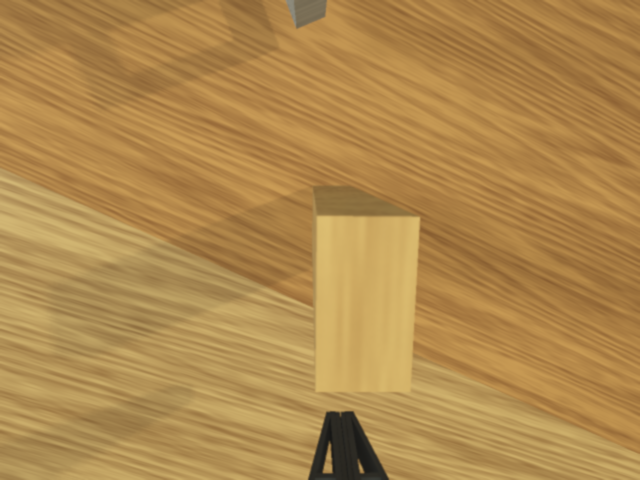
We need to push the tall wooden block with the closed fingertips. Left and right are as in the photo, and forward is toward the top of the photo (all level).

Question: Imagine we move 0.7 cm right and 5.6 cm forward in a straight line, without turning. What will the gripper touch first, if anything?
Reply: The tall wooden block
